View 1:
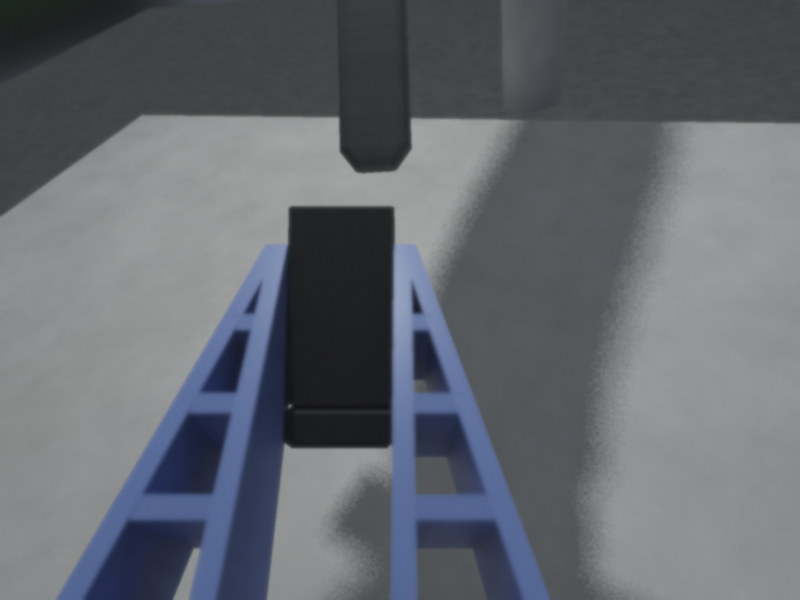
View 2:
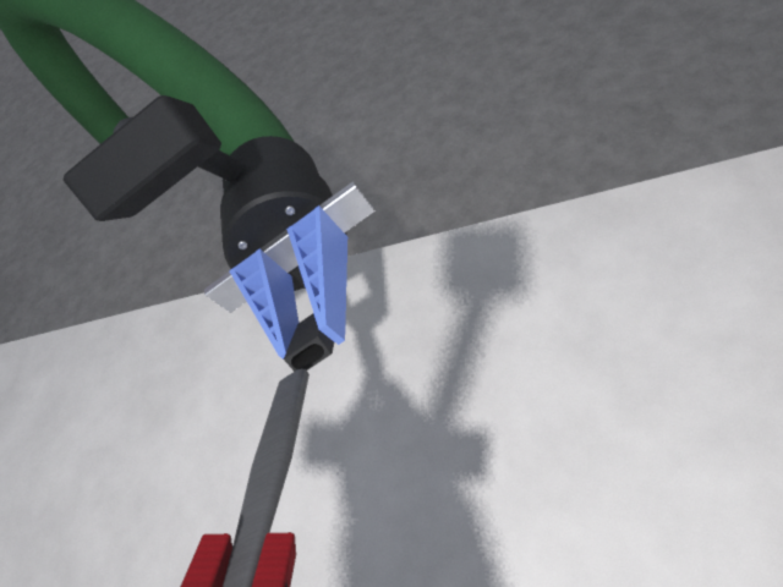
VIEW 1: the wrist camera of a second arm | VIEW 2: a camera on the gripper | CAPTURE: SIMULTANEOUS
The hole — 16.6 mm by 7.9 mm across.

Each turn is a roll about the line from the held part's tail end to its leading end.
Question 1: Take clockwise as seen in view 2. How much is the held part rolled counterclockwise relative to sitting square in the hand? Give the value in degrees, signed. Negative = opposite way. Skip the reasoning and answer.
31
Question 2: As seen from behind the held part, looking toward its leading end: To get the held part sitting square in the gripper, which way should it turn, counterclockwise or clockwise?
clockwise
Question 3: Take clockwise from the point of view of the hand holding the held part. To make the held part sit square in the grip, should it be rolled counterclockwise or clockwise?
clockwise
